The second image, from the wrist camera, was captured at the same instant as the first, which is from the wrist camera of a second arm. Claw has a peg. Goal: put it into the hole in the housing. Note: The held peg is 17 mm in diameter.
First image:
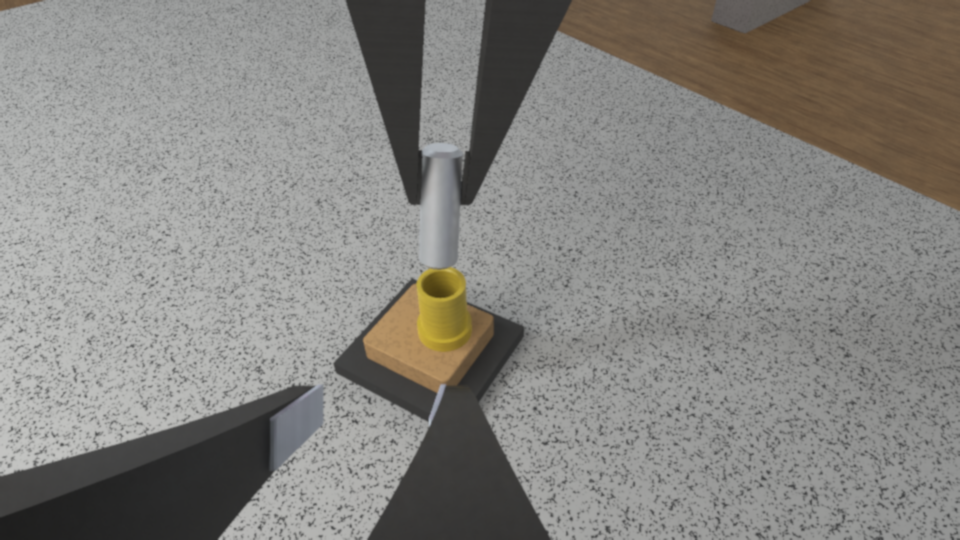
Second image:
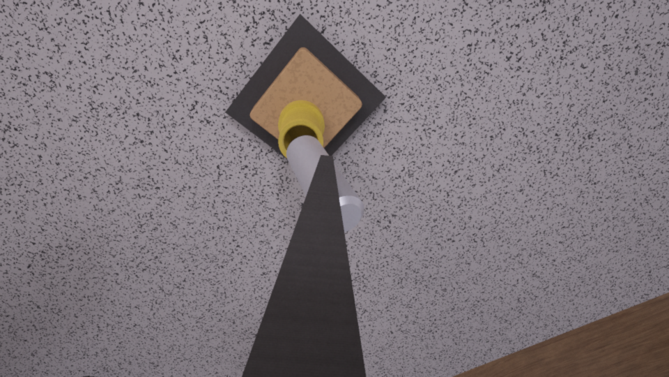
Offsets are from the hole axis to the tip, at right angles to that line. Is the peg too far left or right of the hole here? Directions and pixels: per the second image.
right
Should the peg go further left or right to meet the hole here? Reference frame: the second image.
left
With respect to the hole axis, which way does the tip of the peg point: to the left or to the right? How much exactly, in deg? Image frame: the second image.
Left, 17 deg
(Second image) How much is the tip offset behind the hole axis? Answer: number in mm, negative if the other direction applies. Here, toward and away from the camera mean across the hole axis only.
-0.6
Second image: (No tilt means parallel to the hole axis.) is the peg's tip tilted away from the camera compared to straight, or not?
no
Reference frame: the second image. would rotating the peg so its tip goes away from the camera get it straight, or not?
yes
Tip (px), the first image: (438, 263)
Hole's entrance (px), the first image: (441, 283)
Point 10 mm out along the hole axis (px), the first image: (440, 267)
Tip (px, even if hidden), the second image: (303, 150)
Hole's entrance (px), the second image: (301, 142)
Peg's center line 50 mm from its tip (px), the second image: (342, 214)
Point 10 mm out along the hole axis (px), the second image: (300, 149)
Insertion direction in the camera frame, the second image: [-0.08, -0.47, 0.88]
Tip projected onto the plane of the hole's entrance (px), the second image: (303, 141)
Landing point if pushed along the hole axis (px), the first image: (439, 281)
